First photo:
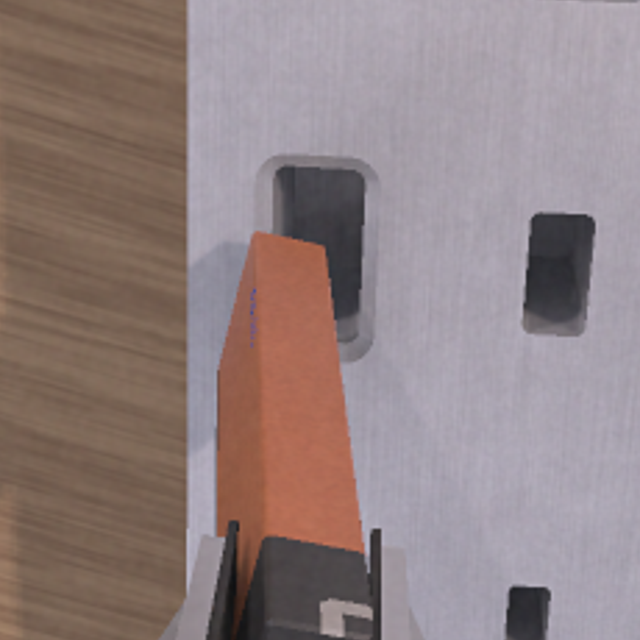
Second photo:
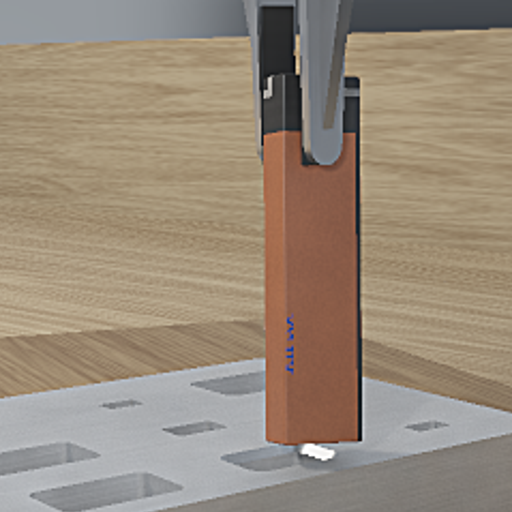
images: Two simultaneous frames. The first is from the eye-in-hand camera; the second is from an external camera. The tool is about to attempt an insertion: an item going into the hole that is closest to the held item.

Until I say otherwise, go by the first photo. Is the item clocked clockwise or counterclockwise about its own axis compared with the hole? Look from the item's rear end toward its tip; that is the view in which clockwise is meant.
clockwise
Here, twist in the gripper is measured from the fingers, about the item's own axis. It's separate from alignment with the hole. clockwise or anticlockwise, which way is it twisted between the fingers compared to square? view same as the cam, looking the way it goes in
clockwise
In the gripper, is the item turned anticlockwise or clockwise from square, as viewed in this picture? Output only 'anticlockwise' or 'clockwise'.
clockwise
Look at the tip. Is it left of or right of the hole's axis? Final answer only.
left
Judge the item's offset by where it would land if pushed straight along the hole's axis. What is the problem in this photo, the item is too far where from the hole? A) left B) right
A
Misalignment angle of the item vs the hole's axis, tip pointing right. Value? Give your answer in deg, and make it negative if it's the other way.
-8
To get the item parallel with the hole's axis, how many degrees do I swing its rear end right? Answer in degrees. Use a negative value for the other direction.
-8
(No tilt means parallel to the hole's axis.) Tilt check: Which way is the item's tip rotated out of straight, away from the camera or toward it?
The tip is rotated 3° toward the camera.
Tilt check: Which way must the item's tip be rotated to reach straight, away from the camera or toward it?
The tip must be rotated 3° away from the camera.
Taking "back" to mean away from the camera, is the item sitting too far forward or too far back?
too far back
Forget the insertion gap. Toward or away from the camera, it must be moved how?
Toward the camera
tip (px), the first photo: (270, 312)
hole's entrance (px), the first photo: (315, 261)
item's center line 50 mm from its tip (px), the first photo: (281, 517)
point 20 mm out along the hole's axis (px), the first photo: (301, 313)
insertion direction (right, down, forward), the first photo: [0.04, -0.40, 0.92]
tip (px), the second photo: (314, 441)
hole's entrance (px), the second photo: (279, 456)
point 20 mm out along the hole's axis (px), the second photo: (281, 372)
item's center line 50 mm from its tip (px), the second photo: (312, 226)
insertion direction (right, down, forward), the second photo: [0.01, 0.99, 0.16]
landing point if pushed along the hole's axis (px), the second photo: (313, 457)
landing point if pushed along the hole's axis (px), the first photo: (273, 302)
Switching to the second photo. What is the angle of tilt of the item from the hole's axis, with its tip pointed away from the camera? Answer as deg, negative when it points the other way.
-9
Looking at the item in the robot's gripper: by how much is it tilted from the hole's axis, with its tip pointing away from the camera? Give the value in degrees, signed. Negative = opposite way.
-9
